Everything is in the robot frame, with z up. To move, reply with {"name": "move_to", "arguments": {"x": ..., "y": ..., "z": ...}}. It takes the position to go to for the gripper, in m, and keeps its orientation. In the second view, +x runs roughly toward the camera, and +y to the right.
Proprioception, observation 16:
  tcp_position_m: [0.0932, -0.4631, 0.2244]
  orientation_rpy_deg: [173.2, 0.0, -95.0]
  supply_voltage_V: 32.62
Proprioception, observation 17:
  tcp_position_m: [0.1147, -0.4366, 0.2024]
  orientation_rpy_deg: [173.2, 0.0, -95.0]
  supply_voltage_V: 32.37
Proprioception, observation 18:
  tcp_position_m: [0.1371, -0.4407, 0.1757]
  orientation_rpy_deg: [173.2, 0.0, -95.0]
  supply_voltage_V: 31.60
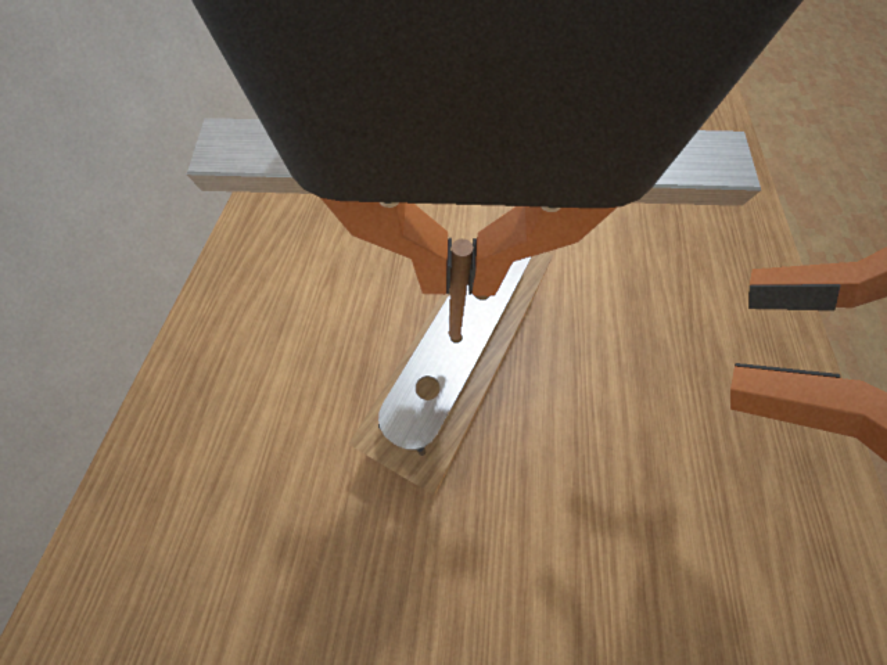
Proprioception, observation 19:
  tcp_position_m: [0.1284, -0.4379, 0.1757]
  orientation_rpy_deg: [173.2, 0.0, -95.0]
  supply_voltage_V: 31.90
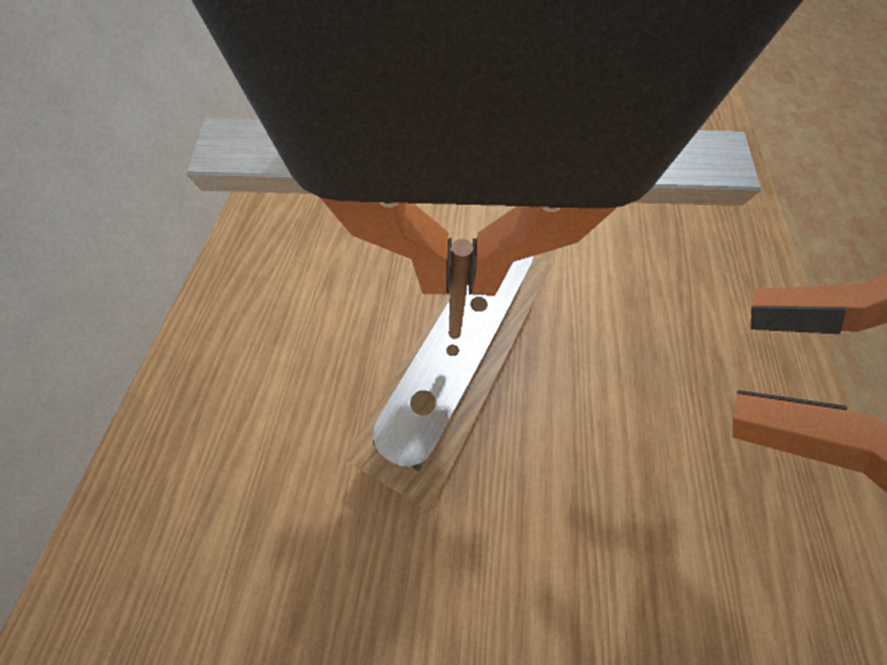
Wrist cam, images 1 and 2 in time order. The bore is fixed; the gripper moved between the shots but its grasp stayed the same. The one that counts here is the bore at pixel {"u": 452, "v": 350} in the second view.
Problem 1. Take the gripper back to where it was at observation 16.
{"name": "move_to", "arguments": {"x": 0.0932, "y": -0.4631, "z": 0.2244}}

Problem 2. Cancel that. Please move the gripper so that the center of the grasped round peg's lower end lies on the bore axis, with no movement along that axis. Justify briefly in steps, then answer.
Now at [0.1284, -0.4379, 0.1757]
Move by [-0.0048, 0.0002, 0.0000]
x: 0.1284 - 0.0048 = 0.1236
y: -0.4379 + 0.0002 = -0.4377
z: 0.1757 + 0.0000 = 0.1757
So: {"name": "move_to", "arguments": {"x": 0.1236, "y": -0.4377, "z": 0.1757}}

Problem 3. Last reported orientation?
[173.2, 0.0, -95.0]
